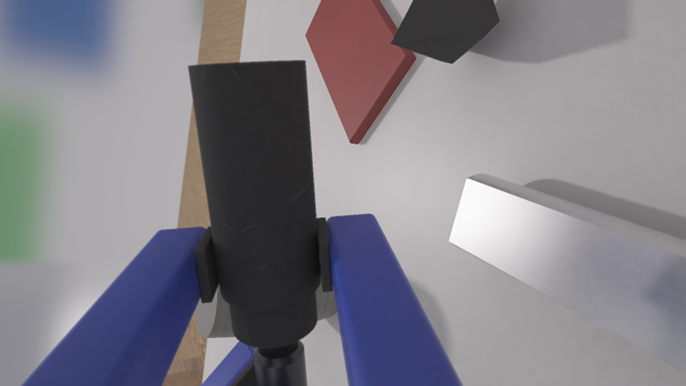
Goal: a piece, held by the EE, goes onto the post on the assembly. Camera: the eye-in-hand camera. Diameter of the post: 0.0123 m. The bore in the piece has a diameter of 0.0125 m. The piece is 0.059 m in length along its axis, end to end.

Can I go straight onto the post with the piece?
Yes. It's lined up and straight, so slide it straight on.

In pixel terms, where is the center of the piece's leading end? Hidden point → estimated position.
[275, 322]

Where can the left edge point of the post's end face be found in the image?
[258, 349]

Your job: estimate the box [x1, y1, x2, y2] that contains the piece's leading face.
[233, 300, 317, 349]

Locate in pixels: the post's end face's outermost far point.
[277, 334]

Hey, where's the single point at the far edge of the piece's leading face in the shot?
[273, 301]

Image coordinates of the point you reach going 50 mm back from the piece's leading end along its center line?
[253, 108]

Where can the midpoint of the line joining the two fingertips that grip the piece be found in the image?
[269, 244]

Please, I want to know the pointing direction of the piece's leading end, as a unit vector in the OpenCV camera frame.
[0.05, 0.96, 0.28]

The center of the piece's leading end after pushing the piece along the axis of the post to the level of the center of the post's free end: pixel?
[278, 346]

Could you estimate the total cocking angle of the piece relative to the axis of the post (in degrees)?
0 degrees
